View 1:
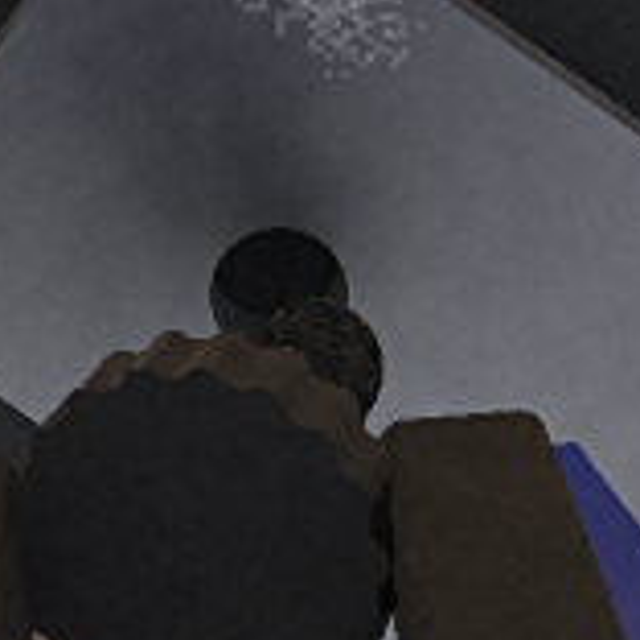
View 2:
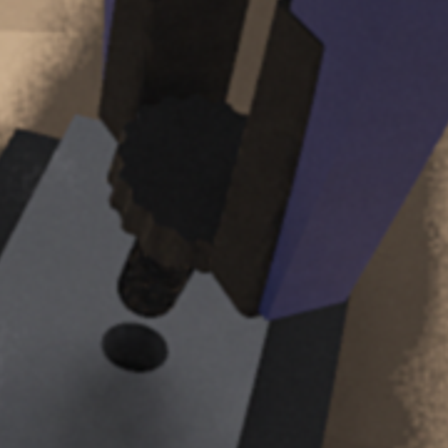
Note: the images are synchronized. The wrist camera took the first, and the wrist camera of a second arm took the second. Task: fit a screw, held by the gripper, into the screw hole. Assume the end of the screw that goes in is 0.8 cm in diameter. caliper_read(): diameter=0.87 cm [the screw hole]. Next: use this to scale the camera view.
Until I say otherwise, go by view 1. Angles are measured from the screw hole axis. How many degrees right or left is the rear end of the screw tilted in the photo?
16° left.
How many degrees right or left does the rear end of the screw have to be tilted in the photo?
16° right.
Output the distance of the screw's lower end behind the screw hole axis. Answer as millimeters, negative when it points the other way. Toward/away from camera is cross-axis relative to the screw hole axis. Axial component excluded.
1.4
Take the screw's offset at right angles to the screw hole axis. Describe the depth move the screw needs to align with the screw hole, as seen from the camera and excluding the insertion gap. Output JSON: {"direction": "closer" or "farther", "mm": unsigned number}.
{"direction": "closer", "mm": 1.4}
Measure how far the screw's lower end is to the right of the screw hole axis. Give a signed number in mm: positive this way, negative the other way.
2.0
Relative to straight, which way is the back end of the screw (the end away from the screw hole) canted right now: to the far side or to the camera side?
Camera side
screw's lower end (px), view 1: (321, 359)
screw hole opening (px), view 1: (278, 294)
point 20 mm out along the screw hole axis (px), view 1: (295, 430)
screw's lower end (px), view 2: (146, 291)
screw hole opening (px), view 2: (135, 347)
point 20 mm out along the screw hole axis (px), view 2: (161, 230)
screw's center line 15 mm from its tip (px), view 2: (177, 228)
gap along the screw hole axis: 7.6 mm
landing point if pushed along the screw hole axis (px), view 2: (137, 333)
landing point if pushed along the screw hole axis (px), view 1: (313, 311)
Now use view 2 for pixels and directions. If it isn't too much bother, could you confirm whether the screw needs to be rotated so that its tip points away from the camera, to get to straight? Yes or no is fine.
No
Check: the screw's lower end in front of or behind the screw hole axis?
behind
